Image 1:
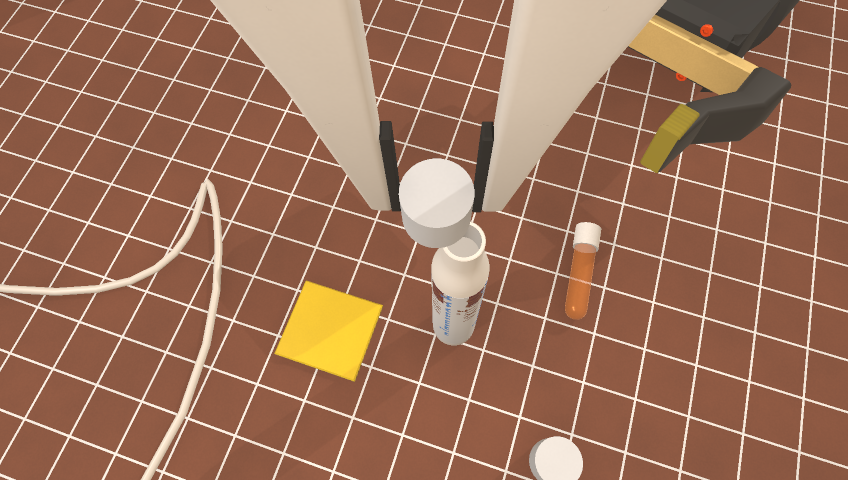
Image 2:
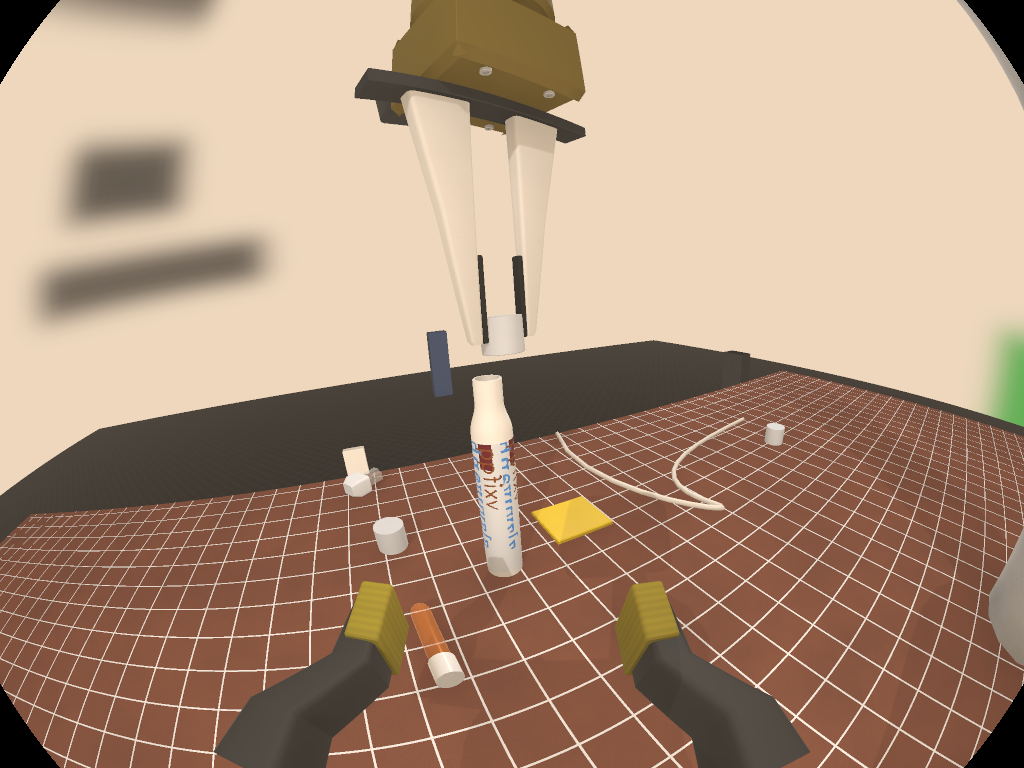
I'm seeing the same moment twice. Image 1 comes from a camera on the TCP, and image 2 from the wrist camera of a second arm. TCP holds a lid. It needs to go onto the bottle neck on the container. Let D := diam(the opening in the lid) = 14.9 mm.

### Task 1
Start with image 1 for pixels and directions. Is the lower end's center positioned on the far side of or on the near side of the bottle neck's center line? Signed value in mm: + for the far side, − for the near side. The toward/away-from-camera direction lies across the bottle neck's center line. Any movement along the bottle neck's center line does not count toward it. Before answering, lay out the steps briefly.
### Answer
Image 1: lower end at [436, 216], bottle neck at [463, 240]
Image 2: lower end at [503, 352], bottle neck at [486, 378]
Let g be the gap along the axis, d the offset away from image 1's camera, and s the offset to the right in image 1
s ≈ -8.1 mm
In image 1 it looks 5.8 mm out along the axis: 0.38 g + 0.92 d + 0.06 s = 5.8
In image 2 it looks 10.4 mm out along the axis: 0.97 g - 0.19 d - 0.12 s = 10.4
Solving: g = 10.2 mm, d = 2.6 mm
Answer: 2.6
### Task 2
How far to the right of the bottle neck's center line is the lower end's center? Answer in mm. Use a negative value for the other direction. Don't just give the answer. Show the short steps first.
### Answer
Lower end at [436, 216], bottle neck at [463, 240]
Gap along the axis ≈ 10.2 mm
Pushed straight on, it lands at [436, 230]
Its miss has a component of 27.7 px left
Scale that way ≈ 3.44 px/mm
Offset = 27.7 / 3.44 = 8.1 mm
Answer: -8.1
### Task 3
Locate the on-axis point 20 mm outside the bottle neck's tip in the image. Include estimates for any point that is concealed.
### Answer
[467, 211]
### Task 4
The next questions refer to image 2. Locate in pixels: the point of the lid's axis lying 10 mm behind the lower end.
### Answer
[501, 329]
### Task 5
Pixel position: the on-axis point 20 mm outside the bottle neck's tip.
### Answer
[483, 332]
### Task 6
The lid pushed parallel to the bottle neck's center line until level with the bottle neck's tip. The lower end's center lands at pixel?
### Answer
[505, 375]
